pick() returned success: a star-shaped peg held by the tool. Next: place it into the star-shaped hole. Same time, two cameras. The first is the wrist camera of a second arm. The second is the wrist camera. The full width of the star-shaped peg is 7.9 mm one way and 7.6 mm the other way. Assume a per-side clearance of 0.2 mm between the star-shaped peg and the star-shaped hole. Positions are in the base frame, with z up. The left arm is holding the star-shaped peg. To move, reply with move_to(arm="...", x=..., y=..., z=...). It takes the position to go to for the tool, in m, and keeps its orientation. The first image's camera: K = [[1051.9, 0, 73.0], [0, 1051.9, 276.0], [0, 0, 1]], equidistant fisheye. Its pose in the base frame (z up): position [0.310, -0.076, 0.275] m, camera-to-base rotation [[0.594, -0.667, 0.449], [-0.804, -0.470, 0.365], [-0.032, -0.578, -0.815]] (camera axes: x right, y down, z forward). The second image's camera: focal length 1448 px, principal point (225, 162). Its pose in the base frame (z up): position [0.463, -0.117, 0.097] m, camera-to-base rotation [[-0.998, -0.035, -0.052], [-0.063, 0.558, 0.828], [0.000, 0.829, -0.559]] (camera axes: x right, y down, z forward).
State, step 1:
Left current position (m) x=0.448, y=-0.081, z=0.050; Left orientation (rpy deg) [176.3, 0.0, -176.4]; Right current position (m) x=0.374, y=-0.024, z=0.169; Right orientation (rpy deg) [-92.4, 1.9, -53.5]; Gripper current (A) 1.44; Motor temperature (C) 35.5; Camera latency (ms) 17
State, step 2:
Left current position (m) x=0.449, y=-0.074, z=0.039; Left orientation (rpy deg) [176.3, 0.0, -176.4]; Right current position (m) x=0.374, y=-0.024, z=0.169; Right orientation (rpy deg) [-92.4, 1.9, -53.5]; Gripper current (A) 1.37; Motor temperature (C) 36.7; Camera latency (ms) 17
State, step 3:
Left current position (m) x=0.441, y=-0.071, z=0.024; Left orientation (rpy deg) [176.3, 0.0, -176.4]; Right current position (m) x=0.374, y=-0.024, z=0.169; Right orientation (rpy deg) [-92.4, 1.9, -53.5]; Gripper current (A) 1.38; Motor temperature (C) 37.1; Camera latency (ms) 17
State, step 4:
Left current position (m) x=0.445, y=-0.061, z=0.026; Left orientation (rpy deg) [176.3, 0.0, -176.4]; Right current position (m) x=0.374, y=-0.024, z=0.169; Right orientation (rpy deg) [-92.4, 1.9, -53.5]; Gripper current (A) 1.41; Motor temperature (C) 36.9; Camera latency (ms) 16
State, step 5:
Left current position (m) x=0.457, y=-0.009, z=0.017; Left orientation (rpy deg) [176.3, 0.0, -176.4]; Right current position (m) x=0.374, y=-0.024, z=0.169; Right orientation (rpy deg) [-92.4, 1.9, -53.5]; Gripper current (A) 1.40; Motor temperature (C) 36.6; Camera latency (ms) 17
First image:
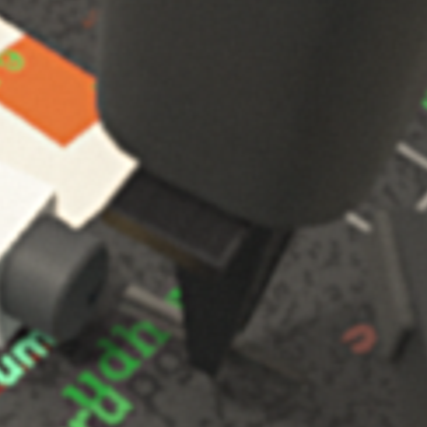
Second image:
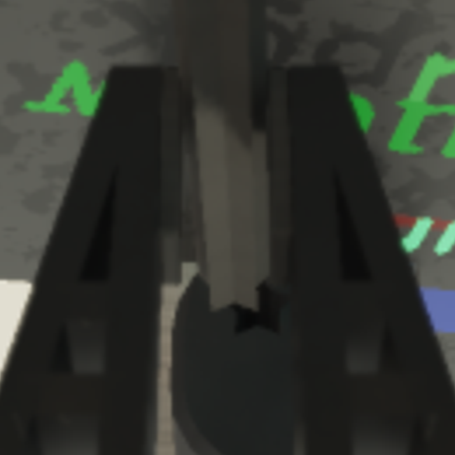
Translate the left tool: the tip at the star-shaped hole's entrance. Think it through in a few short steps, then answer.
Now at x=0.457, y=-0.009, z=0.017
Move by x=-0.003, y=0.009, z=-0.002
x: 0.457 - 0.003 = 0.454
y: -0.009 + 0.009 = 0.000
z: 0.017 - 0.002 = 0.015
So: move_to(arm="left", x=0.454, y=0.000, z=0.015)
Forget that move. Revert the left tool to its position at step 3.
move_to(arm="left", x=0.441, y=-0.071, z=0.024)
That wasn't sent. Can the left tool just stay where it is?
move_to(arm="left", x=0.457, y=-0.009, z=0.017)
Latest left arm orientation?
[176.3, 0.0, -176.4]
